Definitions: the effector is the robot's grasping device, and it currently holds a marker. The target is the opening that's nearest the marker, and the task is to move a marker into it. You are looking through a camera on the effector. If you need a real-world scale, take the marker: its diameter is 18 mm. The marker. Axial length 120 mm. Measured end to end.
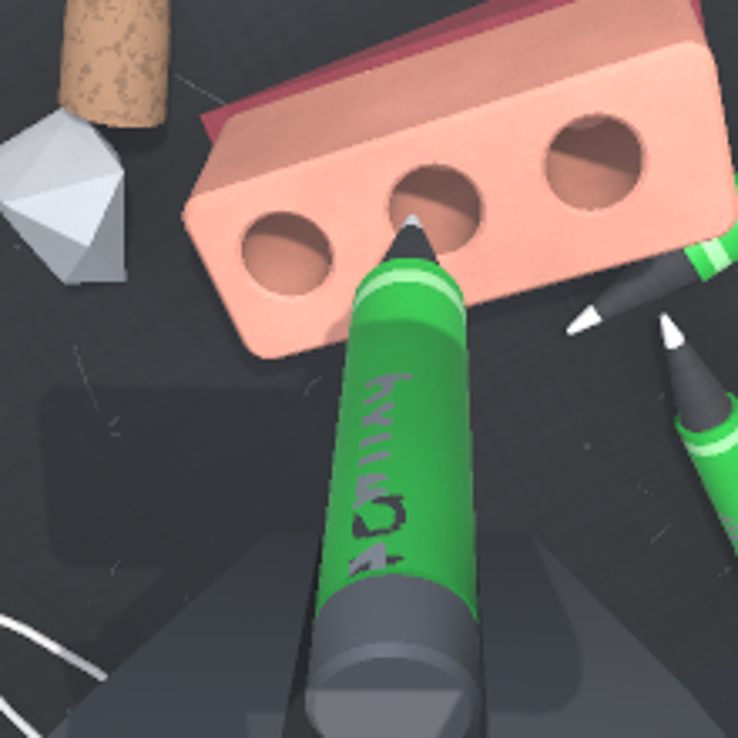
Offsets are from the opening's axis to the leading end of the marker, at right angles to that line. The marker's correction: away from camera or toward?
Away from the camera.
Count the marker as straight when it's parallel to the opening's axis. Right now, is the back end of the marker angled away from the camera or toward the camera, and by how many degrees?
Toward the camera, 2 degrees
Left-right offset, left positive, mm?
4.1 mm
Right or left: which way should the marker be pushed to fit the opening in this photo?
It should be pushed to the right.
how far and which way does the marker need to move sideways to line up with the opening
4.1 mm right
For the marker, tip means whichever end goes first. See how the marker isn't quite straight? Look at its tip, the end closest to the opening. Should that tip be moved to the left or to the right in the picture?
Right
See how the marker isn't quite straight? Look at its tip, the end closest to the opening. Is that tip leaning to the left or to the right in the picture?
Left
